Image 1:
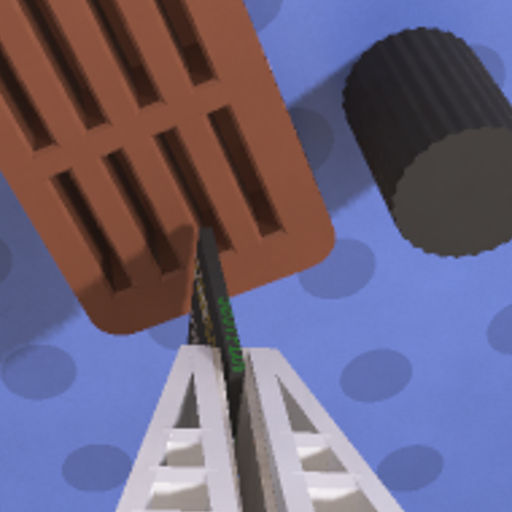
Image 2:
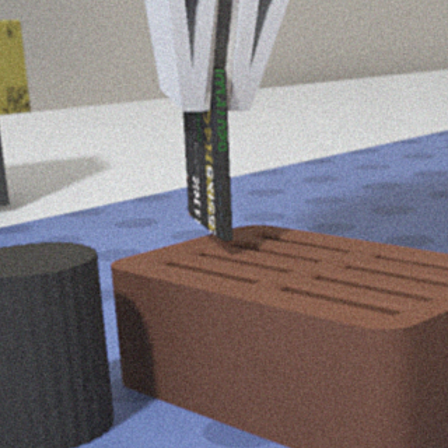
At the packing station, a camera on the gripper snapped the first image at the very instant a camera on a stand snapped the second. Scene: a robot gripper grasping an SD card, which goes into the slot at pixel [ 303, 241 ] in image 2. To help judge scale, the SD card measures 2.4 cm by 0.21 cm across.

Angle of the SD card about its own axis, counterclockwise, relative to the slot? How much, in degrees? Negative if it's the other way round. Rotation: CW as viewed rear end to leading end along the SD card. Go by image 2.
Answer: -26

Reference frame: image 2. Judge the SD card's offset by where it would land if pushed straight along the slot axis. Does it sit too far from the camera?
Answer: Yes.

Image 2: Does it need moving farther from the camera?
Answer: No.

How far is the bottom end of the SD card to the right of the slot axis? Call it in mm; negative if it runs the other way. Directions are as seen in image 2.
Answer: -18.5

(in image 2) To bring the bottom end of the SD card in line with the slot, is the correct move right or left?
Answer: right

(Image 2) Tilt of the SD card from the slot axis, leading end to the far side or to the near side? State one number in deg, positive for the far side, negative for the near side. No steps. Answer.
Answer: +2

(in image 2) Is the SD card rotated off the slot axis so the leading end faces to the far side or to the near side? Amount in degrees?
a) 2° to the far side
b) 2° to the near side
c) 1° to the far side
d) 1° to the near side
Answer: a
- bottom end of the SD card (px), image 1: [198, 289]
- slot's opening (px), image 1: [92, 236]
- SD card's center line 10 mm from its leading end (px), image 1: [207, 330]
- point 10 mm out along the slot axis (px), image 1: [97, 277]
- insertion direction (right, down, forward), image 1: [-0.08, -0.56, 0.82]
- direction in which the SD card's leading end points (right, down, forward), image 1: [-0.07, -0.53, 0.84]
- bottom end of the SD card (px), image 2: [209, 227]
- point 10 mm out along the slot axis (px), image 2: [301, 192]
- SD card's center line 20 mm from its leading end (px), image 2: [204, 127]
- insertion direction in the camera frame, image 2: [0.06, 0.95, 0.29]
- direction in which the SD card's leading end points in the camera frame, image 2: [0.04, 0.95, 0.32]
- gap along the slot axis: 3.5 mm
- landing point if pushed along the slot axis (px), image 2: [210, 244]
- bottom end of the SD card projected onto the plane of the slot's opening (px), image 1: [195, 275]

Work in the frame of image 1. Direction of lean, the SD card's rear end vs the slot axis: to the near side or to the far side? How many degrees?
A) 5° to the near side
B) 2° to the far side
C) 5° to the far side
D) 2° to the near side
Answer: D
